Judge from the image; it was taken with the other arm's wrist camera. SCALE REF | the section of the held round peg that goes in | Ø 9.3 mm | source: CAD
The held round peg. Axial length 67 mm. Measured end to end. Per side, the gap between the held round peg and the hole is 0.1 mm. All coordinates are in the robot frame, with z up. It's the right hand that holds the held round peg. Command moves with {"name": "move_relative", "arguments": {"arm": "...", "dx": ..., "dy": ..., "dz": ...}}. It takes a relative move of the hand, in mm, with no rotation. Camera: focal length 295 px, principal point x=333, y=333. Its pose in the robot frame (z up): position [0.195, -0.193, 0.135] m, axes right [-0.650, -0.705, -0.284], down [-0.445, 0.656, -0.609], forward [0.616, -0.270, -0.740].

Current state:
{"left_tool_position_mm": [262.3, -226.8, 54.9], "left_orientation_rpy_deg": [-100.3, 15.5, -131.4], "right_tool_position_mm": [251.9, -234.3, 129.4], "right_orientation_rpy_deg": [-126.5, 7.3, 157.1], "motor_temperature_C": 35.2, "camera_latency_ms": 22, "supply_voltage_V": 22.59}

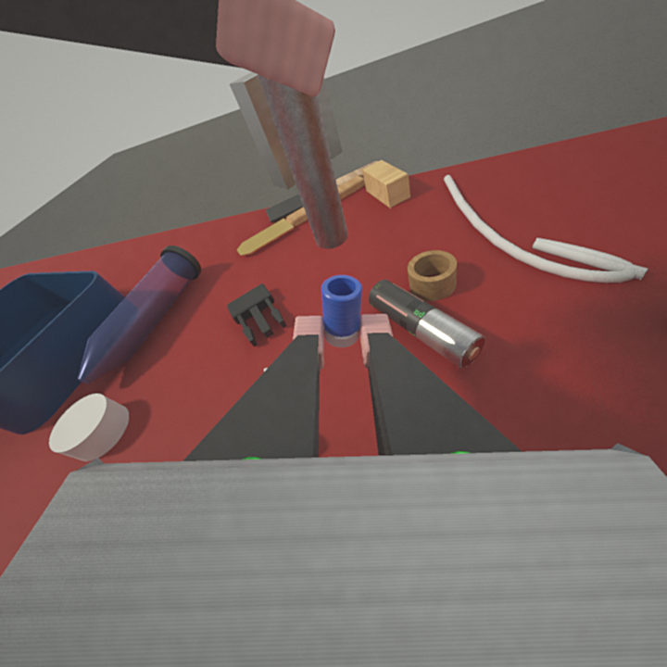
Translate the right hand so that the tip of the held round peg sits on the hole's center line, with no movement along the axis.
{"name": "move_relative", "arguments": {"arm": "right", "dx": -1.0, "dy": -2.8, "dz": -0.8}}
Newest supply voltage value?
22.59 V
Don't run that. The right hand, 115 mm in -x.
{"name": "move_relative", "arguments": {"arm": "right", "dx": -115.0, "dy": 0.0, "dz": 0.0}}
